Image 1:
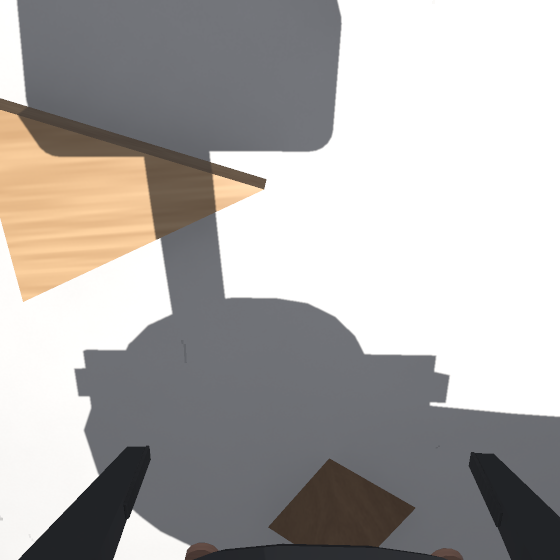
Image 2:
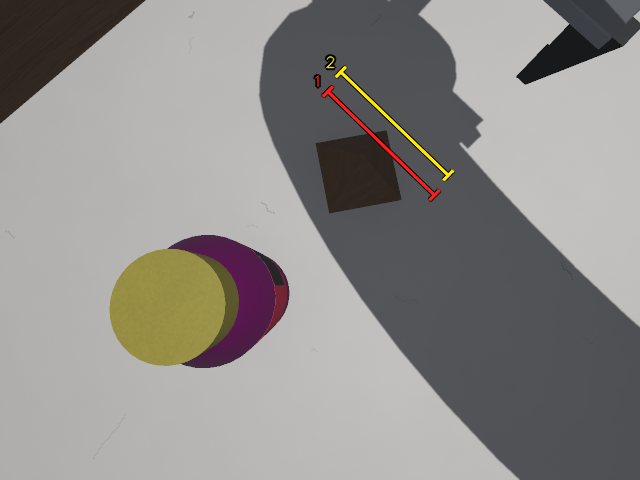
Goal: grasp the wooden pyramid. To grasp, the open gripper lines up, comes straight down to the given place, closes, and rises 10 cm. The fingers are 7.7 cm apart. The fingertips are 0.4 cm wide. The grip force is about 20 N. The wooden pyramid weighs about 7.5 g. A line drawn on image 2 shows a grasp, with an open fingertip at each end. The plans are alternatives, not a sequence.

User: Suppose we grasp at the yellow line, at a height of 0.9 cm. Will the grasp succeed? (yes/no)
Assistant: no

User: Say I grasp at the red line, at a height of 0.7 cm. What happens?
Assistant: It slips out of the fingers as they lift.
